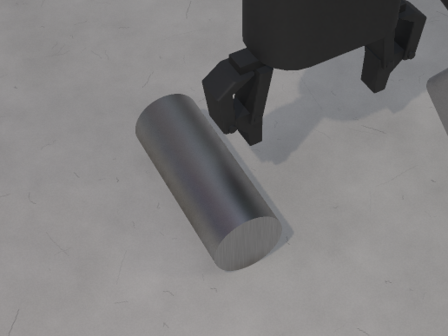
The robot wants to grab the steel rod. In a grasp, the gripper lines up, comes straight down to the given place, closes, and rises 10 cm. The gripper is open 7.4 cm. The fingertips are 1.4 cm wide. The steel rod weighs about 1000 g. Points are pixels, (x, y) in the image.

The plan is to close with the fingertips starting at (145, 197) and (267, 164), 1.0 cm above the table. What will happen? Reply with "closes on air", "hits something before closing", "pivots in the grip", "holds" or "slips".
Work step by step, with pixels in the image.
Way in: clear.
The fingers overlap it by 3.0 cm from their tips.
Width at the pads: 4.1 cm
Once gripped, the pads press on it about 5° from head-on.
Weight: about 1000 g
Center of mass: (205, 178), 0.7 cm horizontally from the middle of where it's gripped
The pads can hold that.
Answer: holds
